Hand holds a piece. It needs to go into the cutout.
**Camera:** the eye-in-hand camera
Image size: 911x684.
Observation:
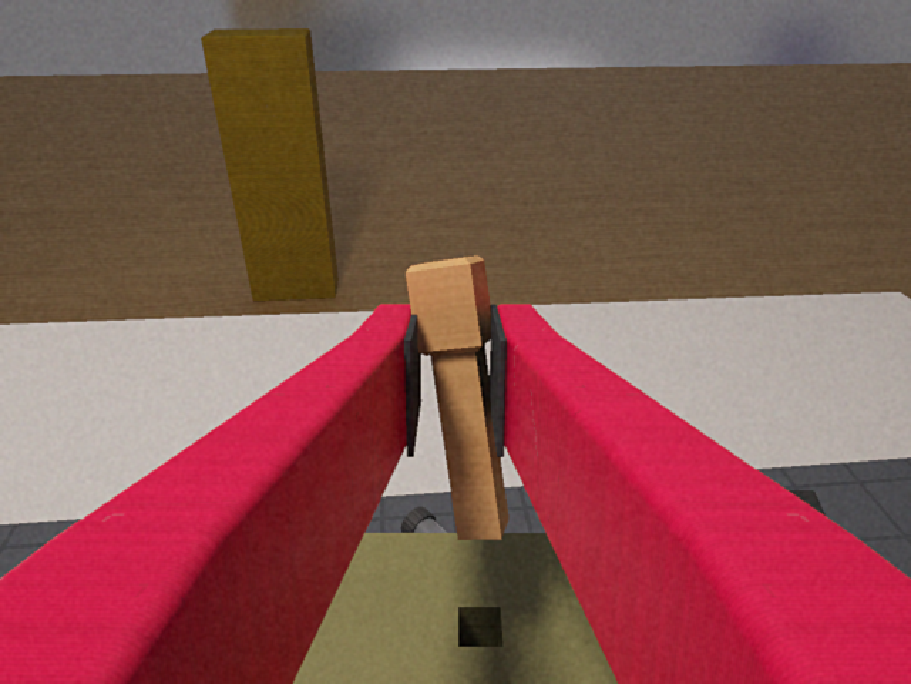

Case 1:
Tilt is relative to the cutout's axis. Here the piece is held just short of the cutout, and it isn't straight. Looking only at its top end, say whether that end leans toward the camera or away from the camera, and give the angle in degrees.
Away from the camera, 24.5°
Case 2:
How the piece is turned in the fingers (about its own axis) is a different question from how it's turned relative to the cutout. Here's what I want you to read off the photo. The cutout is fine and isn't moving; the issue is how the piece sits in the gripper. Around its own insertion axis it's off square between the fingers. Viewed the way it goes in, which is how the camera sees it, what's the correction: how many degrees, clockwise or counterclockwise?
14.6 degrees counterclockwise
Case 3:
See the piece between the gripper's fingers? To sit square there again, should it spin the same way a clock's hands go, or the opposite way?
It should spin the opposite way to a clock's hands, by 14.6°.
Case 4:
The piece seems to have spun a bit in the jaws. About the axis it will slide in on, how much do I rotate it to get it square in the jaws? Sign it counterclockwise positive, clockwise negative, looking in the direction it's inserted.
14.6°
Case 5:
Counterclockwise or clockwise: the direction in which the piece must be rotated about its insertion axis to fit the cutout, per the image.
counterclockwise
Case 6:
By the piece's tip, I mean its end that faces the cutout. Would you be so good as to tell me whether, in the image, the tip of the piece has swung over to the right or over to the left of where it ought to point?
It has swung 9.7° over to the right.
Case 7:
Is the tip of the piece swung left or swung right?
It's swung right.
